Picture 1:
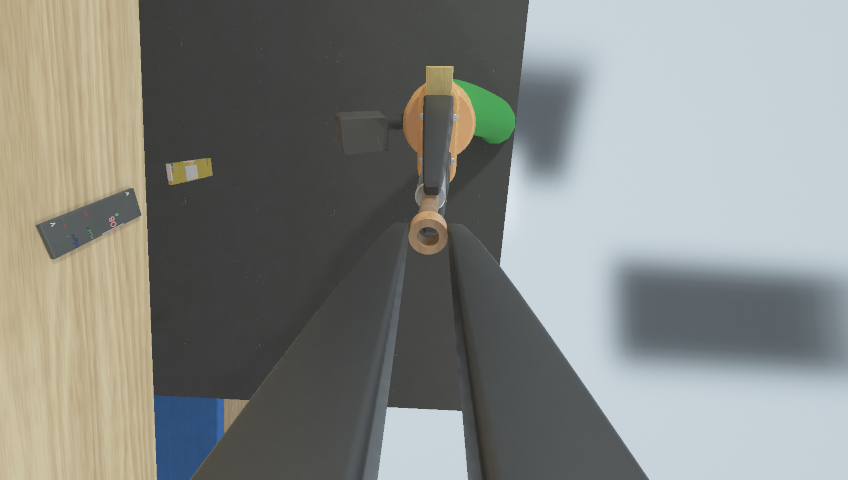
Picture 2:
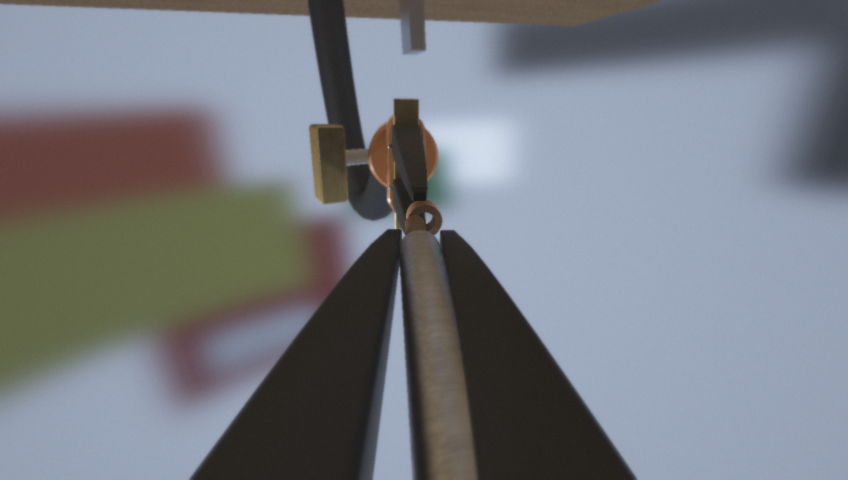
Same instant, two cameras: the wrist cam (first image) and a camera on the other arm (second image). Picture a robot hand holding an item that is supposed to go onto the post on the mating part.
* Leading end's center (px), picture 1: (428, 228)
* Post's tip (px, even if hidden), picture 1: (427, 216)
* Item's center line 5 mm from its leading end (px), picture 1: (428, 232)
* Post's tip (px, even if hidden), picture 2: (414, 222)
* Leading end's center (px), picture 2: (424, 222)
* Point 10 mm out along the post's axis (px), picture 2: (413, 215)
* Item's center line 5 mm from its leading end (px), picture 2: (423, 218)
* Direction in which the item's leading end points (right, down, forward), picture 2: [0.10, 0.38, -0.92]
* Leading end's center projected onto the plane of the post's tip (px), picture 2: (425, 223)
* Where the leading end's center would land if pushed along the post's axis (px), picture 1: (428, 226)
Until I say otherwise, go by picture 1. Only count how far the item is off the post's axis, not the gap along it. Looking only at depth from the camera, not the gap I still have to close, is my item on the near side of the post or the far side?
It's on the far side.
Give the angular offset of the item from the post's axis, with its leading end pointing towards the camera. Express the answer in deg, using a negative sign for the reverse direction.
-0.3
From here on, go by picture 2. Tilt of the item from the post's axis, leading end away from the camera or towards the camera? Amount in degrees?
Towards, 1.9°
